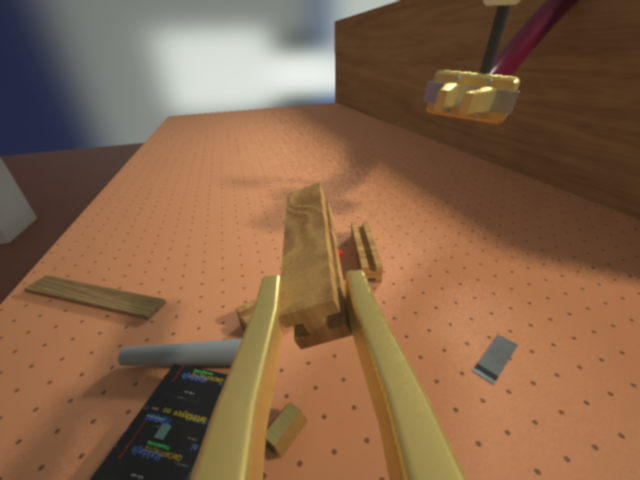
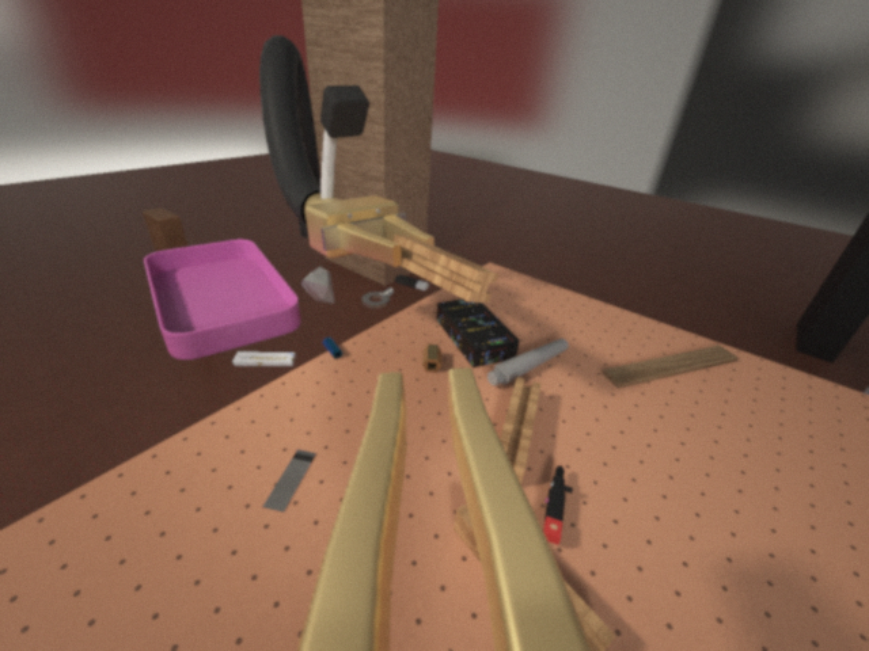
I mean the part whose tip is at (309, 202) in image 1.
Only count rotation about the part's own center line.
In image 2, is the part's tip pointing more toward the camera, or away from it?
Toward
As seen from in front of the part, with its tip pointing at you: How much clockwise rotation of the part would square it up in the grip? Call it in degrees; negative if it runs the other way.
-19.3
